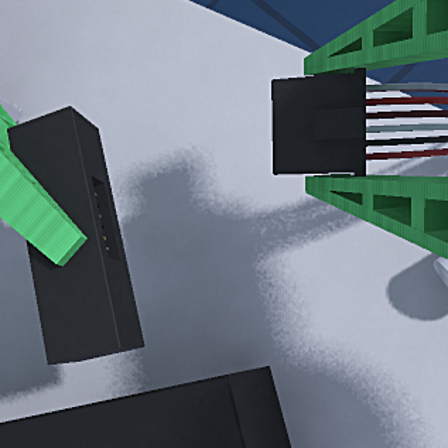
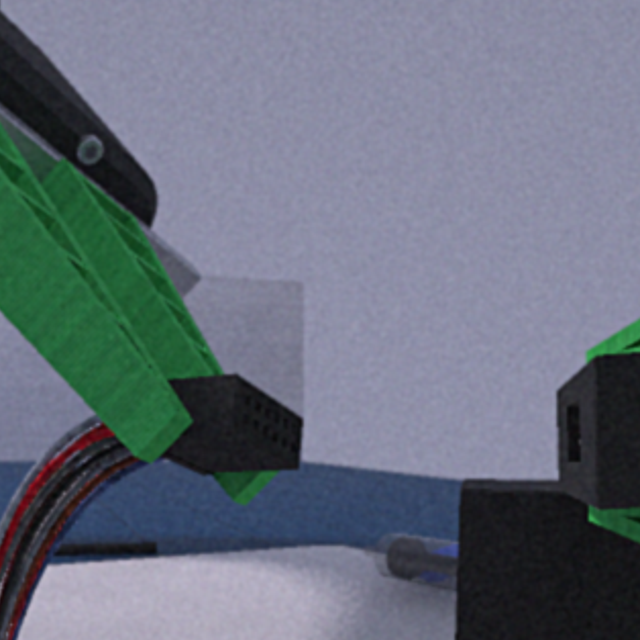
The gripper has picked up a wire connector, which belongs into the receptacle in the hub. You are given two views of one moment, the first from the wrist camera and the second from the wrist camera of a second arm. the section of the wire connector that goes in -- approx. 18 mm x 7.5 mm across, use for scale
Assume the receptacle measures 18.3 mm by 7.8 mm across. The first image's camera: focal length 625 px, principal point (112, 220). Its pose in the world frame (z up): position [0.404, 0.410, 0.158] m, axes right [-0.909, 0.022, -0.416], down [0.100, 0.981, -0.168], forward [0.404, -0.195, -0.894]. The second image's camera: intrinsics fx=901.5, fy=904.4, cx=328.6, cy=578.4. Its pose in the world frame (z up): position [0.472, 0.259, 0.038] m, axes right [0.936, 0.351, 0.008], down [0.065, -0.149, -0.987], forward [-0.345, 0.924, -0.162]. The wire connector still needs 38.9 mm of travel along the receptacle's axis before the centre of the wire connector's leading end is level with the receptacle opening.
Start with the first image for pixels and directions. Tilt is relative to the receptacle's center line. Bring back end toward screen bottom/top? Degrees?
Toward screen top, 15°

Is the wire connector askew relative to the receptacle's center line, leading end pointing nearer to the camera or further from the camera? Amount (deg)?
further, 6 degrees

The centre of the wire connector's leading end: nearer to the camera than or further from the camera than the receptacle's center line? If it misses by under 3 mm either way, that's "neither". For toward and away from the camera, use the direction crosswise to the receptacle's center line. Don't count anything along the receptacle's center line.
neither

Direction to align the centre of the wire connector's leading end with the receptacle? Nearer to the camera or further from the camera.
further

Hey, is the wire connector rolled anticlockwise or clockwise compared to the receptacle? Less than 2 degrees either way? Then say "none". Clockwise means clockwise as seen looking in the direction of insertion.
anticlockwise

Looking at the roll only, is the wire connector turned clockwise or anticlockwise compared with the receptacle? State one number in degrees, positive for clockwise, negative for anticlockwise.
-16

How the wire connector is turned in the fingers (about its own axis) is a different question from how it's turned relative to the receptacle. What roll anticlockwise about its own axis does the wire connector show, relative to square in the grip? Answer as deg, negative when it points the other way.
-1

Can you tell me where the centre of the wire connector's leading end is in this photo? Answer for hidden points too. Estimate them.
(274, 128)

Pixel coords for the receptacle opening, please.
(106, 218)

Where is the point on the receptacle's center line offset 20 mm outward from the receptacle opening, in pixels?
(194, 192)

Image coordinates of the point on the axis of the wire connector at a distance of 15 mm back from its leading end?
(356, 123)

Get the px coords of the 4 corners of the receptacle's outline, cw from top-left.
(91, 175), (104, 183), (120, 261), (108, 257)

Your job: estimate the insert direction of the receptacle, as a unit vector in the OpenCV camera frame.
[-0.92, 0.27, 0.30]

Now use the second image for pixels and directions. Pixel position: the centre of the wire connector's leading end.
(271, 424)

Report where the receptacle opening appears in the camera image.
(573, 433)

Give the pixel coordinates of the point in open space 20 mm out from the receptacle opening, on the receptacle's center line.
(421, 442)

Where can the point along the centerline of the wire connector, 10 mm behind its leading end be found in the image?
(207, 428)

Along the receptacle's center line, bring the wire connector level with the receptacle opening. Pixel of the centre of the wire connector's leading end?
(578, 404)

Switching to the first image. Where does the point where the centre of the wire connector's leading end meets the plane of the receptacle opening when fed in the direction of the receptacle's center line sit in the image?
(94, 185)

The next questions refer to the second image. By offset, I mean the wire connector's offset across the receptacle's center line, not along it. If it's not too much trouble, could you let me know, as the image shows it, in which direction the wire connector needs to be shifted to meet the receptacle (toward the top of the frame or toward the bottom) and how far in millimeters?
Toward the bottom of the frame, 3.5 mm

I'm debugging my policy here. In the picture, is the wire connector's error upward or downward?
Upward
